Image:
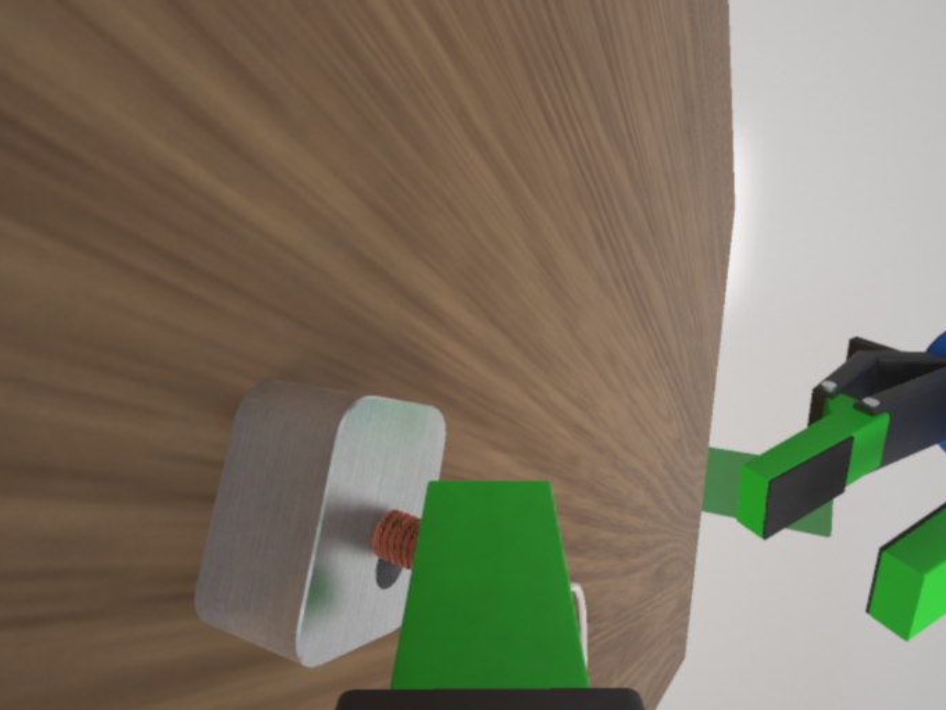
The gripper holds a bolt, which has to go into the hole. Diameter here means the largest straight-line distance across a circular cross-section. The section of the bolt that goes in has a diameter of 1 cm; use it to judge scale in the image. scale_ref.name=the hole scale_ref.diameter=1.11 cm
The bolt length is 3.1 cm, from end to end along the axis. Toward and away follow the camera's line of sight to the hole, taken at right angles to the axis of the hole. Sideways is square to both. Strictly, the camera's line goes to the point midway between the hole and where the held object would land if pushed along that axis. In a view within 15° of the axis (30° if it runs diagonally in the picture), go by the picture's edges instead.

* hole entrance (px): (391, 561)
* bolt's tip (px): (386, 532)
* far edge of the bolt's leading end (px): (396, 535)
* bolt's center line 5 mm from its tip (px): (406, 540)
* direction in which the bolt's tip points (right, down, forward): [-0.89, -0.17, 0.42]
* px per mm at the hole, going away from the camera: 2.4
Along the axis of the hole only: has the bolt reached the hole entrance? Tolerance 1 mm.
yes
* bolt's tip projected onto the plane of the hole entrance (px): (384, 531)
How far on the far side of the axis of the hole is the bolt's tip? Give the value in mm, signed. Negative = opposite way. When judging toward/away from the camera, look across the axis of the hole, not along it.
-6.6
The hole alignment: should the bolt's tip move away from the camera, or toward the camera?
away
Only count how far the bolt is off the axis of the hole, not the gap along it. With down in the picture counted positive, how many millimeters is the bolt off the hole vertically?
-5.1 mm
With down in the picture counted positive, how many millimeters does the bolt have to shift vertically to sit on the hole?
5.1 mm
